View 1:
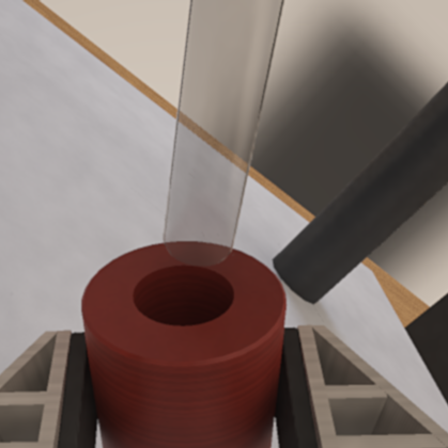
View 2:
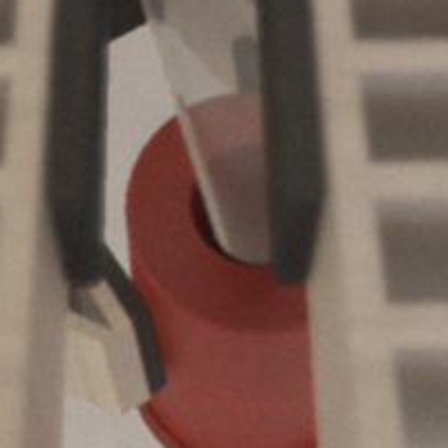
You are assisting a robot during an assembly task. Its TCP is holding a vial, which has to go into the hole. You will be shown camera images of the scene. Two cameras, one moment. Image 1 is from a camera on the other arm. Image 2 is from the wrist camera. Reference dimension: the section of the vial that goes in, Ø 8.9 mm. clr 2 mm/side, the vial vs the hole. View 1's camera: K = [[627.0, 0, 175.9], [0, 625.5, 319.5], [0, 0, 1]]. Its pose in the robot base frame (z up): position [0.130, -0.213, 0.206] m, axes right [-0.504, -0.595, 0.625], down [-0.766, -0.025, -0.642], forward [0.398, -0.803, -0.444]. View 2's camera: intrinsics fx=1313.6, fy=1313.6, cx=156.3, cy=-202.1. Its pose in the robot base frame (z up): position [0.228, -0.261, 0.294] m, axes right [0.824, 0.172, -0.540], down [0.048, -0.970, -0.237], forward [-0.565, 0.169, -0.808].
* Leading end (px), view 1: [197, 246]
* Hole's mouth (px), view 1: [183, 293]
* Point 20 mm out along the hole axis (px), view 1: [180, 142]
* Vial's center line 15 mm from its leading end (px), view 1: [215, 135]
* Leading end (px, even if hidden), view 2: [260, 221]
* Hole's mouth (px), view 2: [253, 203]
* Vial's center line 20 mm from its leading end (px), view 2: [235, 120]
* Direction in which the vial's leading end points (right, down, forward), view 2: [0.17, 0.66, 0.73]
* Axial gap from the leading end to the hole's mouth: 4.6 mm
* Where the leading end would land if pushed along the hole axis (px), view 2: [259, 243]
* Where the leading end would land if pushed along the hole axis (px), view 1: [197, 276]

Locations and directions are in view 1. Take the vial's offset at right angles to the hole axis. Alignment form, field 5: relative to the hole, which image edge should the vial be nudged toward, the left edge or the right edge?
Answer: Left edge

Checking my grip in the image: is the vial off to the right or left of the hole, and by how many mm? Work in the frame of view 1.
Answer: Right, 1.8 mm

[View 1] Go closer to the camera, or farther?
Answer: Closer.

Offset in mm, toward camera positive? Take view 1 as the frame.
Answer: -3.7 mm

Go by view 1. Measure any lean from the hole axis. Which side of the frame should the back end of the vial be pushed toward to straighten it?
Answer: Left

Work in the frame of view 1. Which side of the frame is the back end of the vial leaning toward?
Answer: Right

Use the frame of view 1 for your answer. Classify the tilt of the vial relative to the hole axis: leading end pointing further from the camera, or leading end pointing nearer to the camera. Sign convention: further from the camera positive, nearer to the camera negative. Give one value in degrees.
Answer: +2.8

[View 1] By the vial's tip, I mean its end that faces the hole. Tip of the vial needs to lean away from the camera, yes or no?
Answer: No

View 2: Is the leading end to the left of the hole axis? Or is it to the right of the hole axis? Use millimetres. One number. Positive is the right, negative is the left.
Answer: +0.8

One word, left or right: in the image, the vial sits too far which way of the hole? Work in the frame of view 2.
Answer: right
